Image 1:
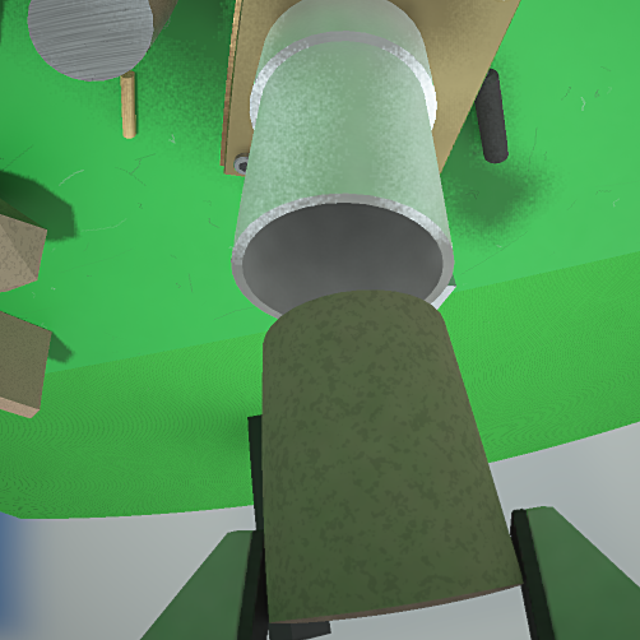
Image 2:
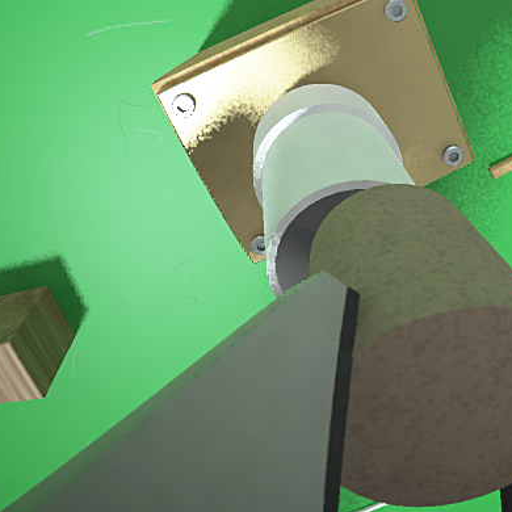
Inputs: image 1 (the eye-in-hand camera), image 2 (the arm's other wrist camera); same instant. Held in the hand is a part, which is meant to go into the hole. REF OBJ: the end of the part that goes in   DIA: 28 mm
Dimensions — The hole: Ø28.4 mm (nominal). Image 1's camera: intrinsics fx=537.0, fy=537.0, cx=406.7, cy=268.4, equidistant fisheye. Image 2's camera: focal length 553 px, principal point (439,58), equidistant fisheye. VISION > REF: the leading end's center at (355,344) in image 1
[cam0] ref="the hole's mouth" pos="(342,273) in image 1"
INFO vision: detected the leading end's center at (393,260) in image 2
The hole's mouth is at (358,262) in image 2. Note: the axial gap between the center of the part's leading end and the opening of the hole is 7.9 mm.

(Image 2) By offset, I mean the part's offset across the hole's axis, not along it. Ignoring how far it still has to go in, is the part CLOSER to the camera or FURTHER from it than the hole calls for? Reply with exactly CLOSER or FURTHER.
CLOSER
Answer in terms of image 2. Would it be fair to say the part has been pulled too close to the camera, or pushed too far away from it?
pulled
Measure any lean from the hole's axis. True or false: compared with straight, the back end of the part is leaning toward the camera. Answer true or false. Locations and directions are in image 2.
true
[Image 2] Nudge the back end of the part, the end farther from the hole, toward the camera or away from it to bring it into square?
Away from it
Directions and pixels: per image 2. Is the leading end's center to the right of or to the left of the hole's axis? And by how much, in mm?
5.5 mm right
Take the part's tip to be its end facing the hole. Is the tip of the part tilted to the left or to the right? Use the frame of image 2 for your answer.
The tip is tilted to the right.
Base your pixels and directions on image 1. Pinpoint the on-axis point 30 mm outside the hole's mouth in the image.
(348,485)
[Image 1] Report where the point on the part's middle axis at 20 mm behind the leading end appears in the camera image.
(375,479)
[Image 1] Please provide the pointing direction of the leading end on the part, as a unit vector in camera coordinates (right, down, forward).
[-0.17, -0.78, 0.60]
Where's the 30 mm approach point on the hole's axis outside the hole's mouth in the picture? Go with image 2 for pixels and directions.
(402,382)
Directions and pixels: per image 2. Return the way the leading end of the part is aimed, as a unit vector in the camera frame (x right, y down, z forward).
[-0.25, -0.14, 0.96]
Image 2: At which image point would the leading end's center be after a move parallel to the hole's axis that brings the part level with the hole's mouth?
(382,236)
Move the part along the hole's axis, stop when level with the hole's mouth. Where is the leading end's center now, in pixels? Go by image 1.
(353,298)
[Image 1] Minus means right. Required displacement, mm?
1.5 mm
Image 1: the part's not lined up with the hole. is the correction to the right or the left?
to the left
